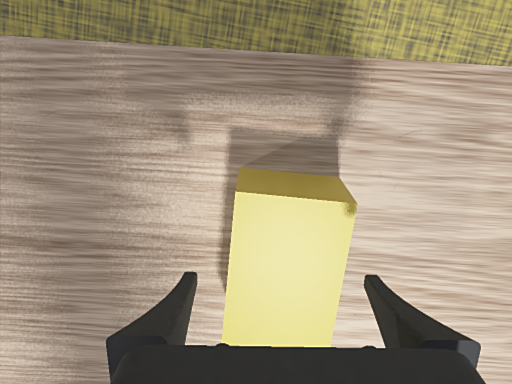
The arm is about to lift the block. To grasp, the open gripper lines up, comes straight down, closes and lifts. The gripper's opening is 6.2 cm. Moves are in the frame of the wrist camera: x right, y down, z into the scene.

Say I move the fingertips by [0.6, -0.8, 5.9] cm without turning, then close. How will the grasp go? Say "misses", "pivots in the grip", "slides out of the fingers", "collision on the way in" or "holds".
holds
